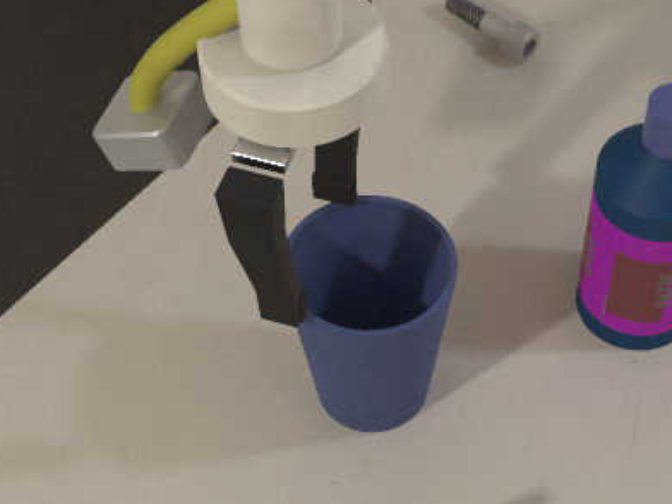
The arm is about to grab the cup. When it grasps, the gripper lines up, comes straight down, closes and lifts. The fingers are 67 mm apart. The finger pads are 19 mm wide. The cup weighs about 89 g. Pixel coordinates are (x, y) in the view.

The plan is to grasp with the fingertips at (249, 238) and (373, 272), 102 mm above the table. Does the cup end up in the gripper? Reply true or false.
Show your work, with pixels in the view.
Way in: clear.
The fingers overlap it by 8 mm from their tips.
Width at the pads: 5 mm
Once gripped, the pads press on it about 10° from head-on.
Weight: about 89 g
Center of mass: (371, 330), 41 mm horizontally from the middle of where it's gripped
The pads can hold that.
Answer: true
